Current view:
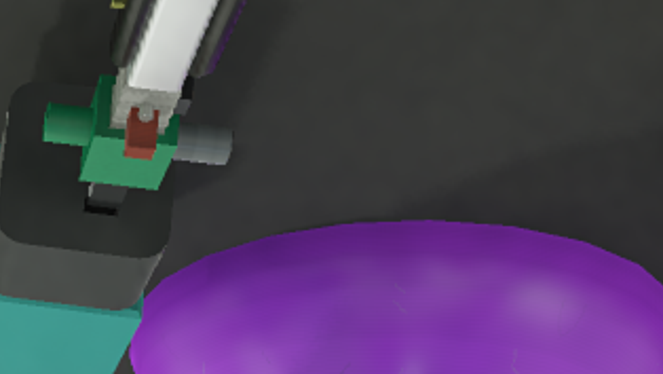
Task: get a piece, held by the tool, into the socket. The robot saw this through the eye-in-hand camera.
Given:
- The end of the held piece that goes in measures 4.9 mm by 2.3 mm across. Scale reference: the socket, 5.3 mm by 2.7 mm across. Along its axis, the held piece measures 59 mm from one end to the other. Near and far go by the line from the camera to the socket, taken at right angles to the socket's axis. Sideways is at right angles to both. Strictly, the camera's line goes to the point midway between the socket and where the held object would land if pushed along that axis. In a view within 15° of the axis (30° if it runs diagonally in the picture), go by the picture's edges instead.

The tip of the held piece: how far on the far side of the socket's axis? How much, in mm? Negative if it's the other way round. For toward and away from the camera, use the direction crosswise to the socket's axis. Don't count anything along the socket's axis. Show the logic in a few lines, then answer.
Tip at (103, 200), socket at (101, 206)
Gap along the axis ≈ 1.9 mm
Pushed straight in, it lands at (101, 206)
Its miss has a component of 0.0 px further from the camera
Scale that way ≈ 5.92 px/mm
Offset = 0.0 / 5.92 = 0.0 mm
Final answer: 0.0
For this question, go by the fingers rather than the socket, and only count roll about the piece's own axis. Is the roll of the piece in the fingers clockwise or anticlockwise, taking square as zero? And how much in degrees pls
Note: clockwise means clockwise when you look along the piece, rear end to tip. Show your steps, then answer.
Across its tip, its midline runs from (87, 198) to (120, 202)
Square in the fingers, that would run from (87, 198) to (120, 202)
So it's rolled about 0°
Final answer: 0°
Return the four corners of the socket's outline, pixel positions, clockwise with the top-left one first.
(85, 196), (119, 200), (118, 216), (83, 212)
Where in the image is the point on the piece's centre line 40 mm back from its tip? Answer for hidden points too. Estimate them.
(163, 44)
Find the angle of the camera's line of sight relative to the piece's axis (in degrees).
29°
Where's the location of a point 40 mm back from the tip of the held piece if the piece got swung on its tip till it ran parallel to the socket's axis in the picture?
(163, 44)
